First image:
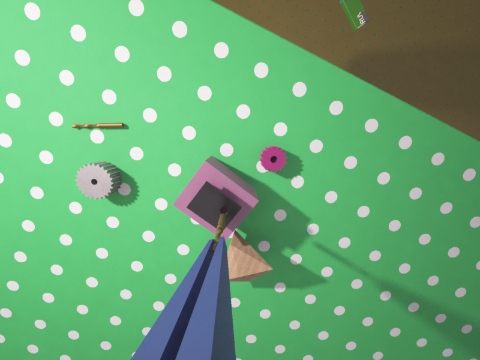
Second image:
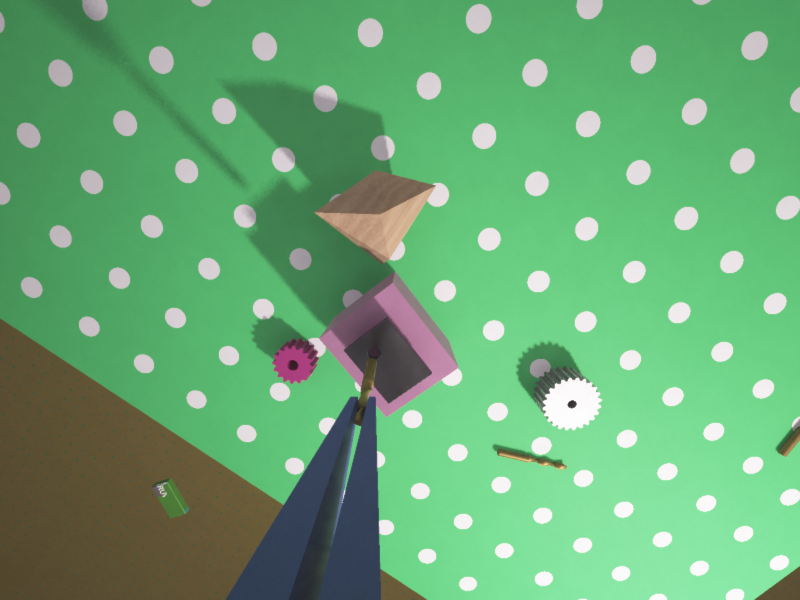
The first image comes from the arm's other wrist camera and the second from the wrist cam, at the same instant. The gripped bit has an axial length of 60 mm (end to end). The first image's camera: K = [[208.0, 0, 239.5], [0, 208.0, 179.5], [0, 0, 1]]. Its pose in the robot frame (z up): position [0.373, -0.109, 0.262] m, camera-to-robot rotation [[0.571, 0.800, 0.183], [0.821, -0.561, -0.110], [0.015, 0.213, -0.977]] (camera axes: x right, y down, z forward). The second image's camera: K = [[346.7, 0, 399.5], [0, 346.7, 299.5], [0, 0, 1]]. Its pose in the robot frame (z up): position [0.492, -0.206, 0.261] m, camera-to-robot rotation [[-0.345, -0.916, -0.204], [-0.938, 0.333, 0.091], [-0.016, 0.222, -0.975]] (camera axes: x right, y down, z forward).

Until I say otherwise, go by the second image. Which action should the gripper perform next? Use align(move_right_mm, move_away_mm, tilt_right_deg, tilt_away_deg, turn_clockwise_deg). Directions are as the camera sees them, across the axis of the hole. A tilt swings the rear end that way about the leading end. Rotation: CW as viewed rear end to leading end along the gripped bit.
align(-0.1, 0.0, -1, 0, 0)
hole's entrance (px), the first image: (223, 210)
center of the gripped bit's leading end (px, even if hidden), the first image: (222, 216)
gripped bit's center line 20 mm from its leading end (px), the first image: (221, 225)
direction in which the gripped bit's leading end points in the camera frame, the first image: [0.00, -0.22, 0.98]
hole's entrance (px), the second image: (373, 353)
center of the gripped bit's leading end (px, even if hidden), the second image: (371, 362)
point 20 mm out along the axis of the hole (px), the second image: (370, 367)
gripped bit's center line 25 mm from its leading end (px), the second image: (367, 382)
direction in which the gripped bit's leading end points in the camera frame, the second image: [0.00, -0.22, 0.98]
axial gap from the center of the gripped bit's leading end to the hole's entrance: 13 mm
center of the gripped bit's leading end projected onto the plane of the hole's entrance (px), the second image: (374, 353)
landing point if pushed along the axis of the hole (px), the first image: (223, 210)
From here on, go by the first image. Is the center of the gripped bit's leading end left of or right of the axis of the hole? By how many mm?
0 mm
